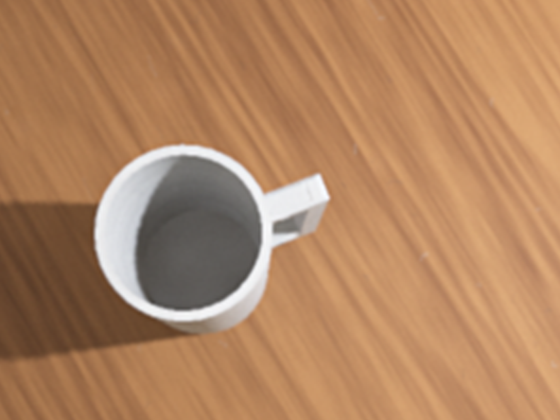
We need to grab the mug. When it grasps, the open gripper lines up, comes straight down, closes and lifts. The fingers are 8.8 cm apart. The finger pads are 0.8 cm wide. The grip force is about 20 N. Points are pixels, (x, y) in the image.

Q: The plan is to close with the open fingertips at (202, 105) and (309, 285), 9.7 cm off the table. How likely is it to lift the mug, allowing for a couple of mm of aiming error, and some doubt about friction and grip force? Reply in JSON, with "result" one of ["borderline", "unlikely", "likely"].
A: {"result": "unlikely"}
